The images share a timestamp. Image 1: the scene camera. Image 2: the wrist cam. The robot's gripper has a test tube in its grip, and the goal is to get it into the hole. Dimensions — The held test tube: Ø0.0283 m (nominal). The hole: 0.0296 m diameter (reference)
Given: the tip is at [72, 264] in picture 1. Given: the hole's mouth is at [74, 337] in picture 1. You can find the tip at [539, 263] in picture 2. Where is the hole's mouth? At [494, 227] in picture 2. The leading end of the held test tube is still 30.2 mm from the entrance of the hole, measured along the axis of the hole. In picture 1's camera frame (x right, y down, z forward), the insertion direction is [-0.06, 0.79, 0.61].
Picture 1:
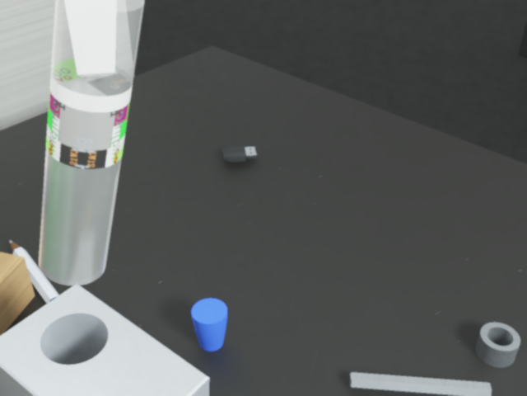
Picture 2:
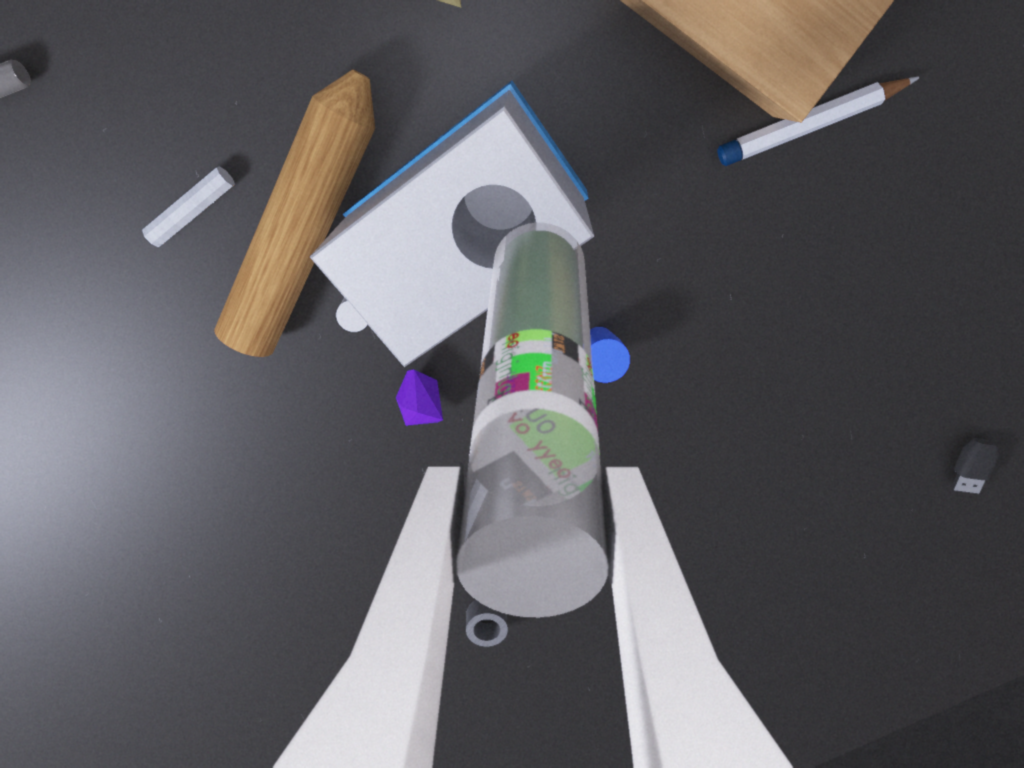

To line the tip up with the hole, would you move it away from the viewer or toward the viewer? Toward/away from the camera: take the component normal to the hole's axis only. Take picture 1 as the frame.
toward
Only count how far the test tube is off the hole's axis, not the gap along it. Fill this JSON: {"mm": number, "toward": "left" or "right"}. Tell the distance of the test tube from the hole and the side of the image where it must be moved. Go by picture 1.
{"mm": 4.3, "toward": "left"}
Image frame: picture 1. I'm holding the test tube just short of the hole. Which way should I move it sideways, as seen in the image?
Left.
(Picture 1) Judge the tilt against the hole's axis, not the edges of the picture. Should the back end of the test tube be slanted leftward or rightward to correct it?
It should be slanted leftward.
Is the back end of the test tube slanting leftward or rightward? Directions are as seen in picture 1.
It slants rightward.
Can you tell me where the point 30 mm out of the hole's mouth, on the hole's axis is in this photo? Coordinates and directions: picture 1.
[66, 290]
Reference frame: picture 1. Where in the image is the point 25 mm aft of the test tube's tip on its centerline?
[77, 220]
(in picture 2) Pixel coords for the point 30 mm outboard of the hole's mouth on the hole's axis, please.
[489, 251]
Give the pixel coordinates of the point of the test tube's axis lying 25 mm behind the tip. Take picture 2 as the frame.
[538, 303]
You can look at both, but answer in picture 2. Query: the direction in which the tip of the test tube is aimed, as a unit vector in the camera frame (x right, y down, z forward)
[0.04, -0.59, 0.80]
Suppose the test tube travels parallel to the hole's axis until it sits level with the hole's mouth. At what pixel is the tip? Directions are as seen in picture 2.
[538, 237]
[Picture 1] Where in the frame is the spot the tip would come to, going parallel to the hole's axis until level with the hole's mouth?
[80, 311]
